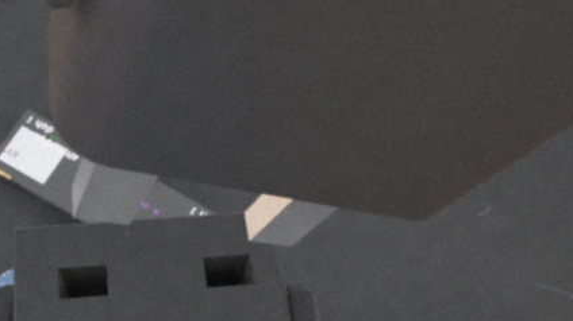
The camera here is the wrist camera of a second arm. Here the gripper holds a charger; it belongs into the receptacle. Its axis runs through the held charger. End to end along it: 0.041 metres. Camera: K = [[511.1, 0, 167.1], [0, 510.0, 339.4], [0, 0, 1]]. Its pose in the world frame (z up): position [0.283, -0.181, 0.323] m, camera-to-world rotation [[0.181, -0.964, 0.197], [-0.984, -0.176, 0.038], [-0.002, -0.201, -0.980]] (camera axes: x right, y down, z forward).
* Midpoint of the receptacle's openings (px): (156, 276)
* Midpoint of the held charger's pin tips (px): (188, 220)
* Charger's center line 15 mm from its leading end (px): (253, 138)
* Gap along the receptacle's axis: 16.1 mm
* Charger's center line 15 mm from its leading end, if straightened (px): (196, 135)
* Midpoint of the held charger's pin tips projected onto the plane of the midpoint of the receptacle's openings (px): (183, 277)
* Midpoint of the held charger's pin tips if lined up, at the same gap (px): (155, 219)

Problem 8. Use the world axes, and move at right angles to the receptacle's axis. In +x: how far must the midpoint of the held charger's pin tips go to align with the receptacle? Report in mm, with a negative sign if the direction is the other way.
-0.6

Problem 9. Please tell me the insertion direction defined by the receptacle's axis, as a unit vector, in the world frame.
[-0.11, -0.01, -0.99]

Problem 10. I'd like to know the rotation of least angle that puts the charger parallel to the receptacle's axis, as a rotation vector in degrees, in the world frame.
[-21, -6, 2]

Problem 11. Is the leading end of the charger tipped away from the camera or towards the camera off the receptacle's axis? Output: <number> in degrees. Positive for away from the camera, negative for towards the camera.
-3

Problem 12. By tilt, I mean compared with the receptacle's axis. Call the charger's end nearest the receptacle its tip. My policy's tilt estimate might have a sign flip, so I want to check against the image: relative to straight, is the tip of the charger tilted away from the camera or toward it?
The tip is tilted toward the camera.

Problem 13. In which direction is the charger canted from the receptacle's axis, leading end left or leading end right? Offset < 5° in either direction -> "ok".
Left

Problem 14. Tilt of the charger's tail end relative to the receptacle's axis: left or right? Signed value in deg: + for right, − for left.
+21
